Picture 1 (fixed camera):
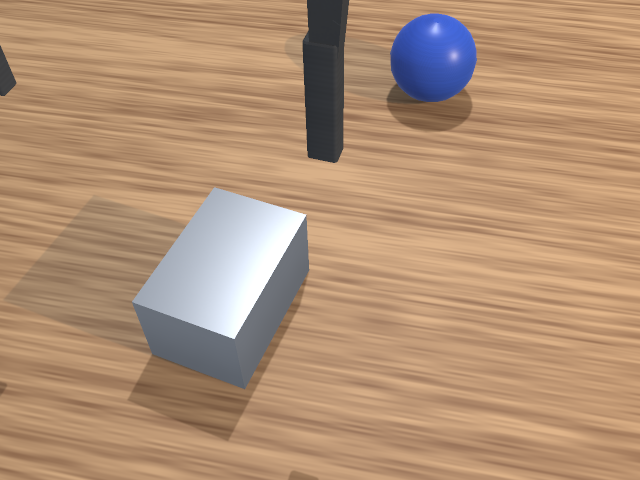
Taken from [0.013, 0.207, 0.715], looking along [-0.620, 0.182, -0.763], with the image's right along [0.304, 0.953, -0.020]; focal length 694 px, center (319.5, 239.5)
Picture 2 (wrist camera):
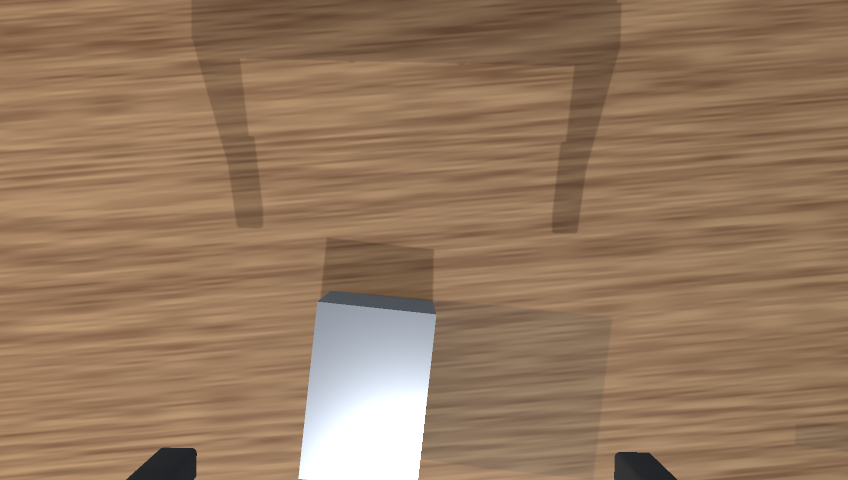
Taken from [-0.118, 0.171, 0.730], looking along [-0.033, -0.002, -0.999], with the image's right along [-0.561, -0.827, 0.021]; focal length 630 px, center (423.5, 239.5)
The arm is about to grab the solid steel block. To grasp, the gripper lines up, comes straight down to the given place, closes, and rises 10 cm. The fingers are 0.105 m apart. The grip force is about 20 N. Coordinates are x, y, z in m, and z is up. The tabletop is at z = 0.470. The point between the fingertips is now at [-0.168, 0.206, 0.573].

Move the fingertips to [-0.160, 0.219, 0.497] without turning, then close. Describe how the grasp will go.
It's held firmly, and lifts cleanly.

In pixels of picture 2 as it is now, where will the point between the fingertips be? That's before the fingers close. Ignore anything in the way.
[367, 389]

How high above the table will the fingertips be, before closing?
0.027 m

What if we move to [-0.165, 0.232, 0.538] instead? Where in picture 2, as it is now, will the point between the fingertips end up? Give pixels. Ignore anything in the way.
[330, 462]

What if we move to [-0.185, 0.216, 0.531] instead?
[411, 477]

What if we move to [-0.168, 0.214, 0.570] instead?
[379, 479]

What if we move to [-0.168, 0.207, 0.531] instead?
[405, 416]

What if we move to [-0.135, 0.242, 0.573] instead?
[212, 439]
